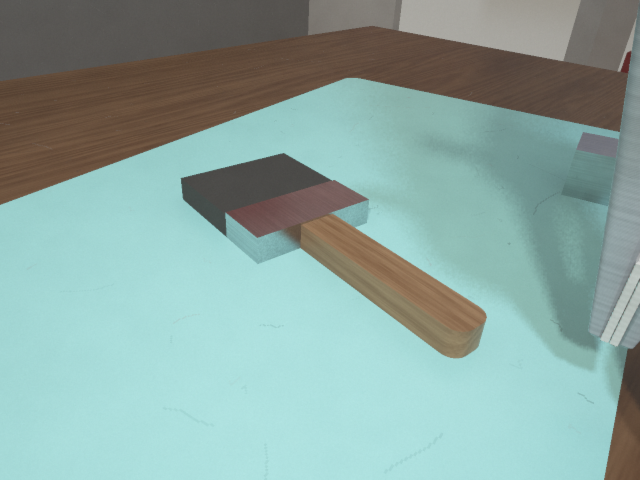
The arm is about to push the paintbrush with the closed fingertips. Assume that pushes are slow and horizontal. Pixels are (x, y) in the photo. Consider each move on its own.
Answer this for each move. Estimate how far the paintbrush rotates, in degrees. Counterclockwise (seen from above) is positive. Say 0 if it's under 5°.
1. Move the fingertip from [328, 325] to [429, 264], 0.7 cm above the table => 22
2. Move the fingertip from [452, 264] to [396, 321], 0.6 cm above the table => -18
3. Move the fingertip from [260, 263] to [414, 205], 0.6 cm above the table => 49
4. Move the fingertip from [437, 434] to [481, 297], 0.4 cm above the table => 19
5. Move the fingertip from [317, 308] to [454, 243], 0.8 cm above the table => 34
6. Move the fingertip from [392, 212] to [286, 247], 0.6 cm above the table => -22
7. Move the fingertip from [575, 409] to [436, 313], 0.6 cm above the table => 0
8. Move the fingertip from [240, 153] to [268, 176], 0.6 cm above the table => 0
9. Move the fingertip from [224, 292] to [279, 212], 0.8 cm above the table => -16
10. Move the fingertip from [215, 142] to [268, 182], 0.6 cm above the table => 0
